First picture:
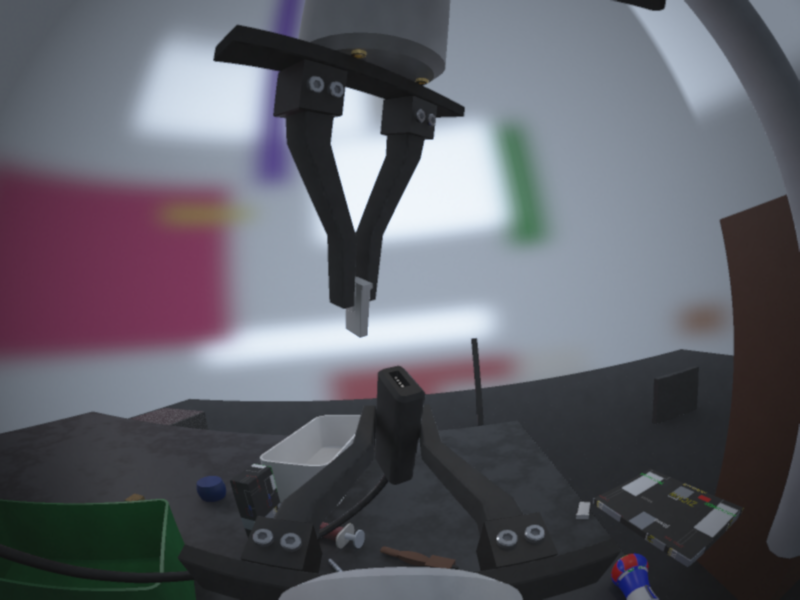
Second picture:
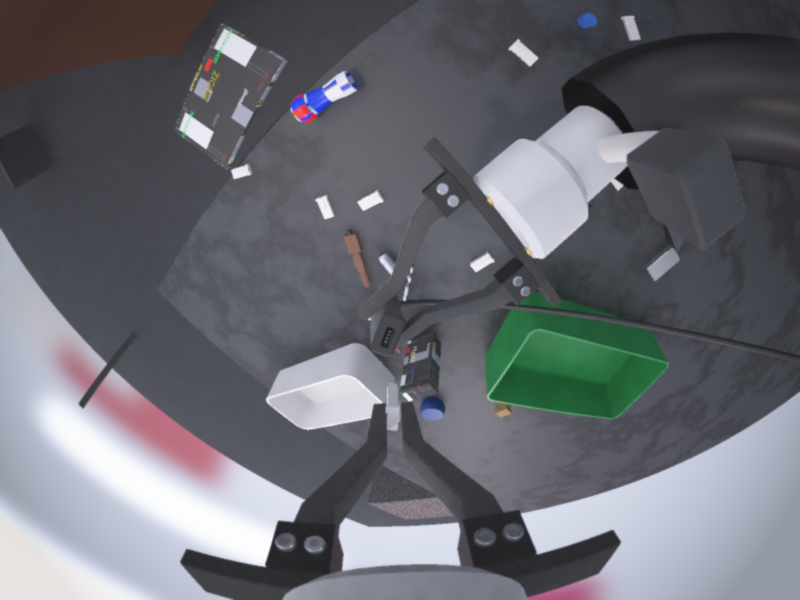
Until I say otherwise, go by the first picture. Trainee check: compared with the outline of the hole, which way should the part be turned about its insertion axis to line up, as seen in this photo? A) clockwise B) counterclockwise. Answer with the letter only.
A

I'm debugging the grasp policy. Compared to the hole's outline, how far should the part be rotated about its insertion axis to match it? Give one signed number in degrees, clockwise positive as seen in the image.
17°

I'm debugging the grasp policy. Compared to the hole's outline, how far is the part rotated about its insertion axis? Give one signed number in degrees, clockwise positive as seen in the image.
-17°

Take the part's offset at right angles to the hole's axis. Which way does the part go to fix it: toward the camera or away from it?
Toward the camera, 17 mm.

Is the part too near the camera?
No

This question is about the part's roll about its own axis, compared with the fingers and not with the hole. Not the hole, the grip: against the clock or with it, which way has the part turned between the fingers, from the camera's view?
with

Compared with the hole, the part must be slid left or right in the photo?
Right
